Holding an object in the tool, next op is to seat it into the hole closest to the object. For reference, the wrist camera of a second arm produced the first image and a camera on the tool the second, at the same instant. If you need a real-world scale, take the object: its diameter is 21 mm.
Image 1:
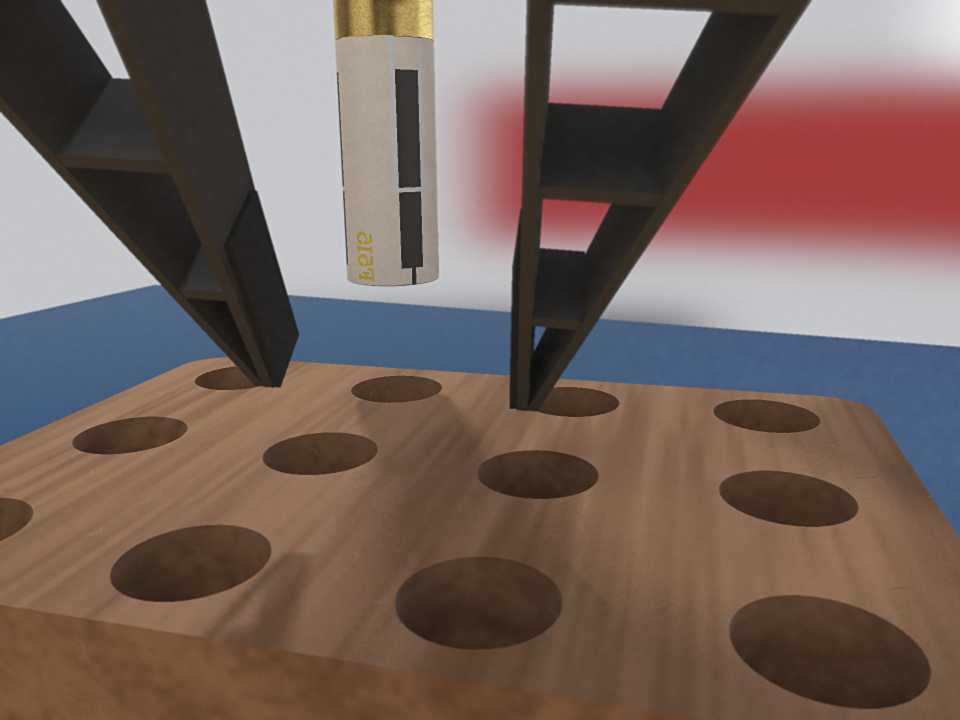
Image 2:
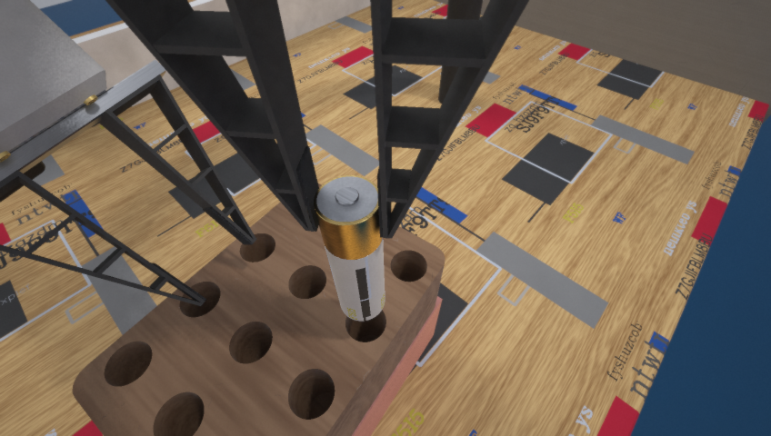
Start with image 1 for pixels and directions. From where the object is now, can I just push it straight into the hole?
Yes. It's lined up and straight, so push it straight in.
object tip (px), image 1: (393, 279)
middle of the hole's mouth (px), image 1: (396, 388)
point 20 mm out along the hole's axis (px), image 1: (393, 305)
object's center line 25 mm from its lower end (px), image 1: (389, 167)
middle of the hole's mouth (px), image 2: (365, 321)
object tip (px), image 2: (362, 299)
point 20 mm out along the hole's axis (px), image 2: (363, 305)
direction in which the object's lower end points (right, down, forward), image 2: [0.02, 0.63, 0.78]
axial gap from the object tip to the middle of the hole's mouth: 26 mm
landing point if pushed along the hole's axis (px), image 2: (365, 322)
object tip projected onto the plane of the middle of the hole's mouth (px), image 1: (397, 388)
